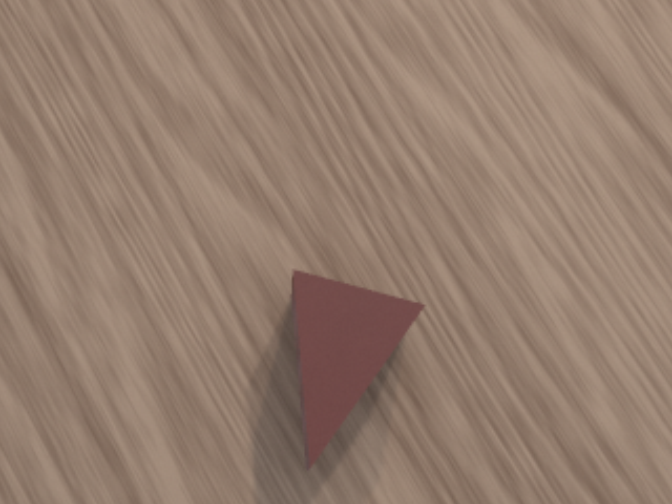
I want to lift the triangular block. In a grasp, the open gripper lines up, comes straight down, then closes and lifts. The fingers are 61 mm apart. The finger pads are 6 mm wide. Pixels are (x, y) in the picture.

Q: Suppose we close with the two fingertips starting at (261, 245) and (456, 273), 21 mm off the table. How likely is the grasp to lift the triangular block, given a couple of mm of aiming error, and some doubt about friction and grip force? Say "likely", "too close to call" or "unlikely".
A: unlikely
